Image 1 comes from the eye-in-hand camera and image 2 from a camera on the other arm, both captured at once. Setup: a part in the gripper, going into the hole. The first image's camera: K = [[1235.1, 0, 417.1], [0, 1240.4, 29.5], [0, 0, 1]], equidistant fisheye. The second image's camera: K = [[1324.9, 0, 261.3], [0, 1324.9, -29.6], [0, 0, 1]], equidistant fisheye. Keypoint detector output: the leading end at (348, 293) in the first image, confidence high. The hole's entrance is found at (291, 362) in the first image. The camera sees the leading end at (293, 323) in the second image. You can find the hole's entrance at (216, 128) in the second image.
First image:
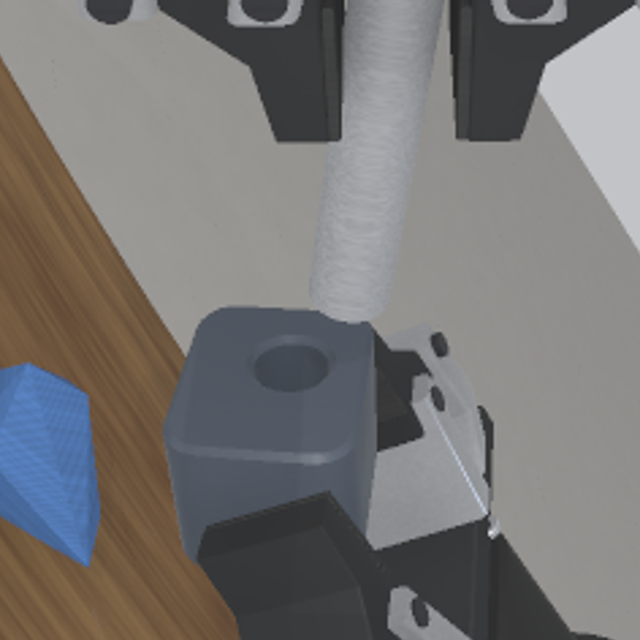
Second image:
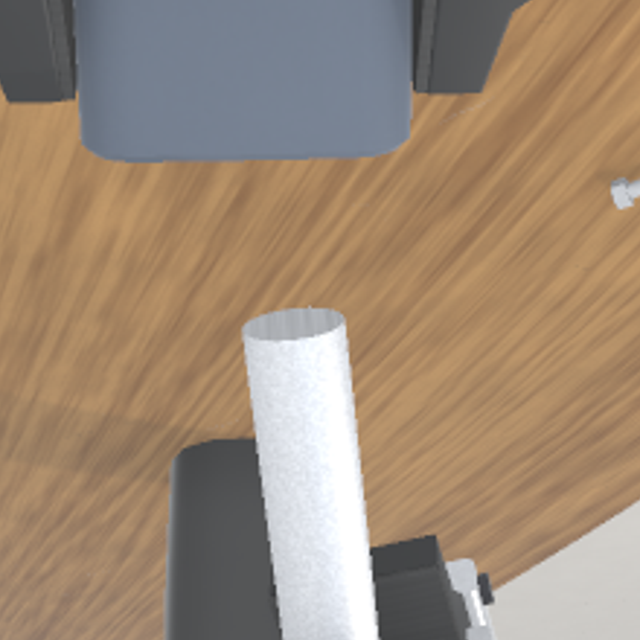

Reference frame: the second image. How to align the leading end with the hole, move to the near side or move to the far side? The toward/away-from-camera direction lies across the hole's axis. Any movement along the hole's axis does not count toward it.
far side

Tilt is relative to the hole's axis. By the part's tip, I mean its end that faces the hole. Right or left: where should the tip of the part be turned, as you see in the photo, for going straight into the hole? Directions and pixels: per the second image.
right

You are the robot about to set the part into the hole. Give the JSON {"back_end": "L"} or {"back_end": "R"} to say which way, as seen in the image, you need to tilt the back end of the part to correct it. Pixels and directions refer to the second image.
{"back_end": "L"}

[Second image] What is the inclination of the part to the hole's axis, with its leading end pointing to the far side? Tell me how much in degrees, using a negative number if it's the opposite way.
9

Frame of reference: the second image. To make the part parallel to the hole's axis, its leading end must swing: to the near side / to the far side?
near side
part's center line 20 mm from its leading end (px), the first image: (368, 173)
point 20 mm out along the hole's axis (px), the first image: (282, 248)
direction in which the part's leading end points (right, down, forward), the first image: [-0.15, 0.85, 0.50]
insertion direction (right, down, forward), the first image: [0.00, 0.91, 0.41]
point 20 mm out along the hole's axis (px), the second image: (221, 297)
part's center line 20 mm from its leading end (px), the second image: (313, 495)
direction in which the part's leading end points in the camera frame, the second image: [-0.12, -0.99, -0.05]
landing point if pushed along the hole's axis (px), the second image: (291, 158)
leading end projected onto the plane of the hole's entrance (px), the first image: (353, 399)
